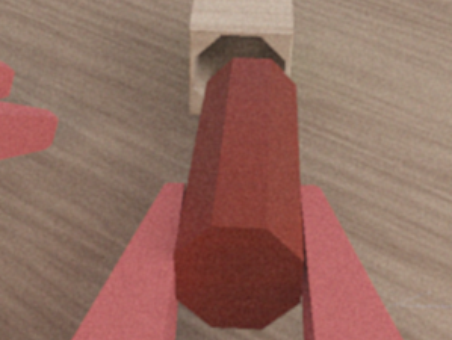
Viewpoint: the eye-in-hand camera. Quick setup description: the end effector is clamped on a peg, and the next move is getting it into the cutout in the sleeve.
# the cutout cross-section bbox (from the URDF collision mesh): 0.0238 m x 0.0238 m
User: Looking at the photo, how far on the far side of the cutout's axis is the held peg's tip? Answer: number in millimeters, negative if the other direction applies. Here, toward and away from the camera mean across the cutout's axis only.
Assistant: -0.8

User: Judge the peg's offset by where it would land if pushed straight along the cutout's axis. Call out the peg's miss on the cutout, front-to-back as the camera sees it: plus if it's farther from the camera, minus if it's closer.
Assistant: -0.8 mm

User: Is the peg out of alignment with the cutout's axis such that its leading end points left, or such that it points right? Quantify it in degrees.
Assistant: right, 1 deg

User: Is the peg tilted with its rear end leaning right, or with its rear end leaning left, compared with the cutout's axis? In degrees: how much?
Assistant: left, 1 deg

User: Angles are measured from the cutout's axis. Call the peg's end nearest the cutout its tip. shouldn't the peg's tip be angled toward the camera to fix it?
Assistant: yes

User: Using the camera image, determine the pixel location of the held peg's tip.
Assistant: (250, 100)

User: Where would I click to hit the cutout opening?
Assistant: (239, 75)

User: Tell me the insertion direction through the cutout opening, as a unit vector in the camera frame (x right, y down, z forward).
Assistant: [0.03, -0.62, 0.78]

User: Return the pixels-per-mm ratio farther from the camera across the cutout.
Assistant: 3.3

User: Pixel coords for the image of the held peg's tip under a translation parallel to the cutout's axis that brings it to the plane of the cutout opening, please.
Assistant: (251, 73)
